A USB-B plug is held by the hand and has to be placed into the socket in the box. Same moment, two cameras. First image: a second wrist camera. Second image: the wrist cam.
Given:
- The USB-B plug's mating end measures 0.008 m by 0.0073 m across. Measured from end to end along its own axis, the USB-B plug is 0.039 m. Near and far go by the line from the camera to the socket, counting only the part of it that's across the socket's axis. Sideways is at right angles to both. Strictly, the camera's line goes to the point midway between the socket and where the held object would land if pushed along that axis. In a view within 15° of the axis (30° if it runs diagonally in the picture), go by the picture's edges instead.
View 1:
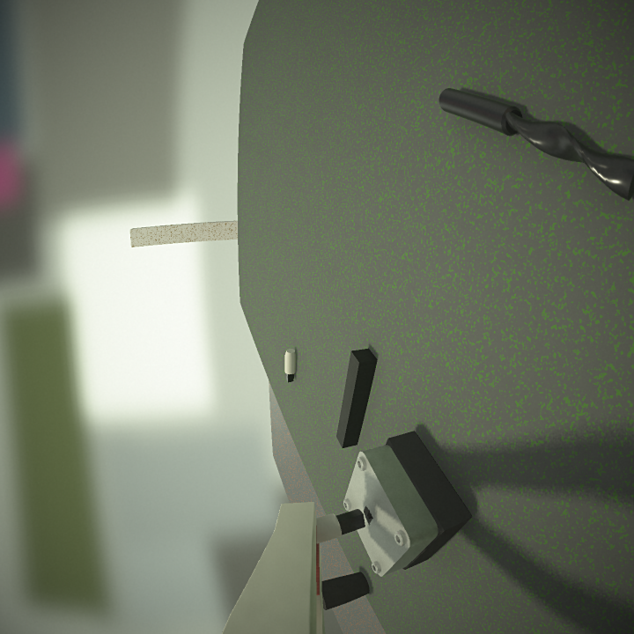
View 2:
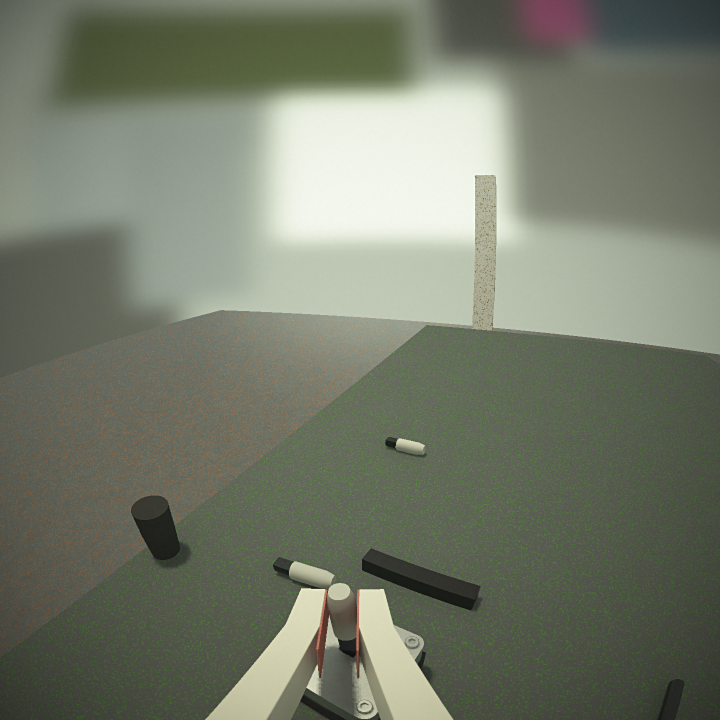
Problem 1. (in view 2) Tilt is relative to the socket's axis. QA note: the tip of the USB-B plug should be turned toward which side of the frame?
Left
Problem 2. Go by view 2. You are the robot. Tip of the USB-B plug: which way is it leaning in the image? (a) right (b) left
a
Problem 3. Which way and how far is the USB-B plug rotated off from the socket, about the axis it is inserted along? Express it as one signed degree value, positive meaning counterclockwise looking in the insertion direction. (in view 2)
+33°
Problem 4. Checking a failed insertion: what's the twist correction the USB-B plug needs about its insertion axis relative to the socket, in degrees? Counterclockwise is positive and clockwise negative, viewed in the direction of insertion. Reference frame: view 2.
-33°
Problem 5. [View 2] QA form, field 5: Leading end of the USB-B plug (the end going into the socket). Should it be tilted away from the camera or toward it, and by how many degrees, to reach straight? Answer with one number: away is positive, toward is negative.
3°
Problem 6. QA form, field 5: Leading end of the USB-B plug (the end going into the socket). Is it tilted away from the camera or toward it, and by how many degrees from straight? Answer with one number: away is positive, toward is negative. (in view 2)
-3°
